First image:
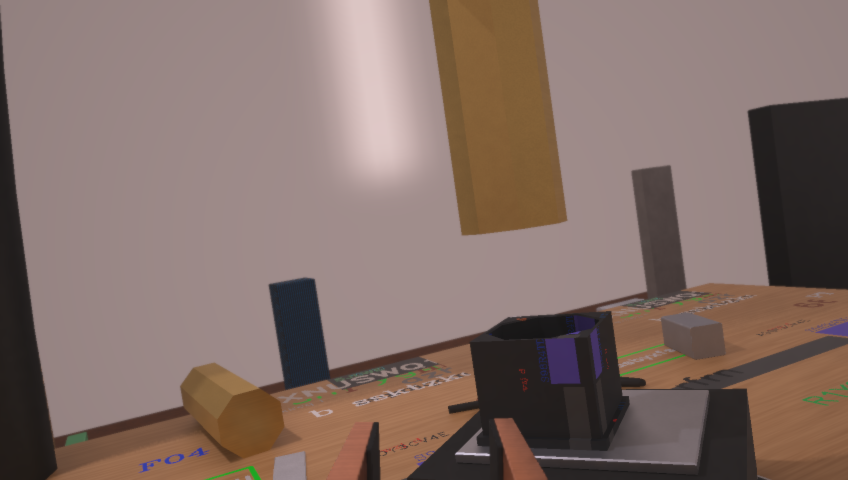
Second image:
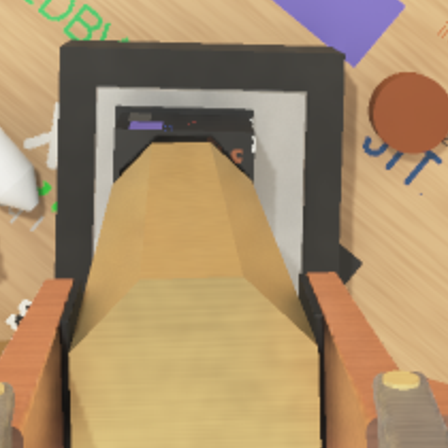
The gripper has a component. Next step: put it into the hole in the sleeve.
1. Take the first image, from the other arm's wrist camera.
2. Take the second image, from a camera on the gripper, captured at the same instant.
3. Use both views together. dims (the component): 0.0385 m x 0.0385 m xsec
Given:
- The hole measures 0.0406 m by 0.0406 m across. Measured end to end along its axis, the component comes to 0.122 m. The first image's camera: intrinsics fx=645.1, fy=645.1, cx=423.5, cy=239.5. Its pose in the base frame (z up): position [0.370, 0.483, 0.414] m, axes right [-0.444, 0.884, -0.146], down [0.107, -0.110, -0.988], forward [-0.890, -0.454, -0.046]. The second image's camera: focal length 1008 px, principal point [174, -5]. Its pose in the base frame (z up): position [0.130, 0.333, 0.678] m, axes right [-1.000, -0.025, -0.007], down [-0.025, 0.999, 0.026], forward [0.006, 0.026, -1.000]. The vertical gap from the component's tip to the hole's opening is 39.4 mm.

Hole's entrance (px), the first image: [543, 325]
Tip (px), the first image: [514, 228]
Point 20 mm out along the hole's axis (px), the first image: [535, 275]
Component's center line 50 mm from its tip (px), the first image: [497, 101]
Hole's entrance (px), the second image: [182, 200]
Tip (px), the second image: [182, 211]
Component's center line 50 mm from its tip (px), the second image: [186, 264]
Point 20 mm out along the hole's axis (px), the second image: [182, 215]
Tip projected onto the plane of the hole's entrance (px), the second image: [182, 181]
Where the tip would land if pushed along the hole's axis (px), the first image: [528, 326]
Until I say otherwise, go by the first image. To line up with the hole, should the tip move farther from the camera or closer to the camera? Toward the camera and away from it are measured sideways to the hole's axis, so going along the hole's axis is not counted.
Closer
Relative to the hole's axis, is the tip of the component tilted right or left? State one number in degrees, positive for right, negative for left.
-0.2
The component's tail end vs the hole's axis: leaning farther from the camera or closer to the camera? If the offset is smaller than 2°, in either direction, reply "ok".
ok
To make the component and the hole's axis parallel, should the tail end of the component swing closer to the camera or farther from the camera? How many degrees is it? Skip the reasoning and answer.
Closer, 0.8°
